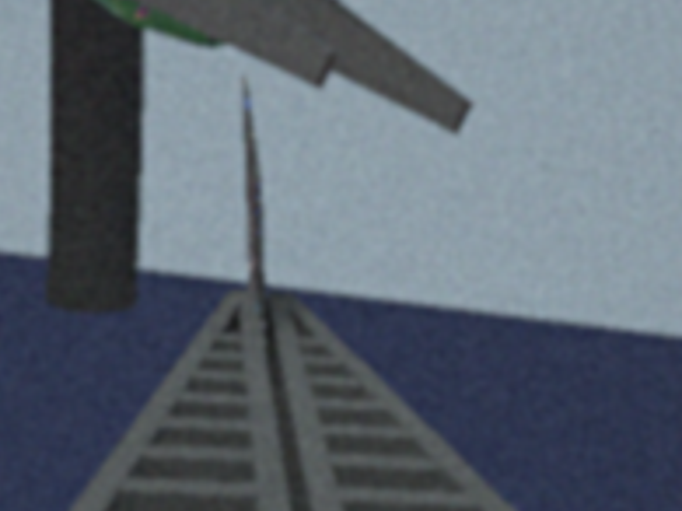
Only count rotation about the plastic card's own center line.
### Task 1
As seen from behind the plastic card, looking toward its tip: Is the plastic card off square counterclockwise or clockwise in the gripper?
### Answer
counterclockwise
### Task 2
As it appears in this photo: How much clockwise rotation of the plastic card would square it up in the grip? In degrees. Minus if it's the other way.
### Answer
5
